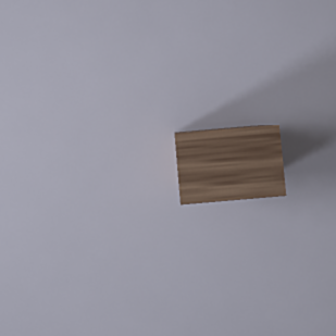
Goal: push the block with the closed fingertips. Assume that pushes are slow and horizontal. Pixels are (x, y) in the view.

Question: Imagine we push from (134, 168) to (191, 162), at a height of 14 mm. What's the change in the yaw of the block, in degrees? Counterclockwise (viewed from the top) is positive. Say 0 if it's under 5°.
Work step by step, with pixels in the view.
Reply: In the view, it goes mostly right.
The center of mass is at (223, 159).
The push's line passes through the center of mass.
Pushing right, through the center of mass, slides it with almost no turn.
Answer: 0
